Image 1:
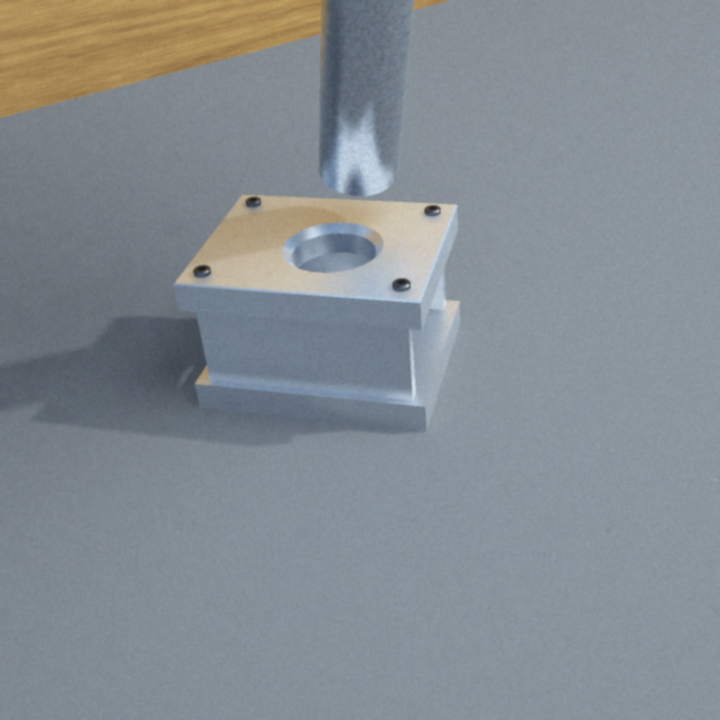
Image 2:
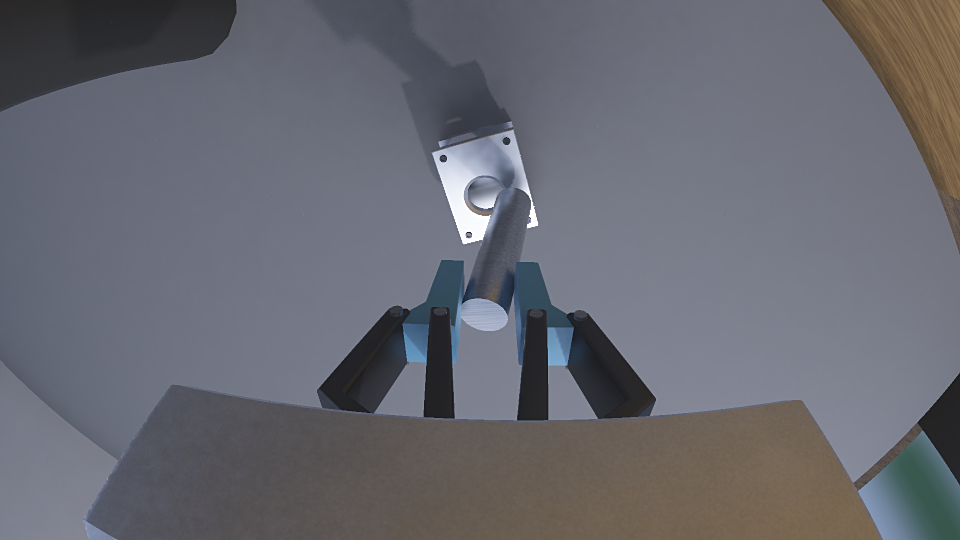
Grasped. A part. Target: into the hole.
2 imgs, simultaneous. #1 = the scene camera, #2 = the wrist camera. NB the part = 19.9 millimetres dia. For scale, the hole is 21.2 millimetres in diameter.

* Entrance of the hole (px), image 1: [332, 246]
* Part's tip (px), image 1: [358, 169]
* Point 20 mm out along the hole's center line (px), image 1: [324, 172]
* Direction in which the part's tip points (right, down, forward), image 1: [-0.04, 0.62, 0.79]
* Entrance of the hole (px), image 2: [485, 196]
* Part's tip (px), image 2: [513, 202]
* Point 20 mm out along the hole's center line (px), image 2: [484, 208]
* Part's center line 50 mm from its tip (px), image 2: [497, 263]
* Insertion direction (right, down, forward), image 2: [0.01, -0.49, 0.87]
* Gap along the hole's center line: 13.8 mm
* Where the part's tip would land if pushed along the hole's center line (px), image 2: [512, 194]
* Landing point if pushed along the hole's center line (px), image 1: [362, 218]
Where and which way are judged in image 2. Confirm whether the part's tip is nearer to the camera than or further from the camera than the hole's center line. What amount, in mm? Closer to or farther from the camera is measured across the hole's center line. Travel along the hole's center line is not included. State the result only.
Nearer, 0.2 mm
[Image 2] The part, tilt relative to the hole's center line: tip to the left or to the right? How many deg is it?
Right, 10.9°
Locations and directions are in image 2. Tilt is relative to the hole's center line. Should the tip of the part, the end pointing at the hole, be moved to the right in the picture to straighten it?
No
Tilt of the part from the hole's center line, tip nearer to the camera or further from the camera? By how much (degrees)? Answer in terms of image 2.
Nearer, 13.9°
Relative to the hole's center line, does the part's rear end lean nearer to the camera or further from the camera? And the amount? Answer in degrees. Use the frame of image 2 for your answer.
Further, 13.9°
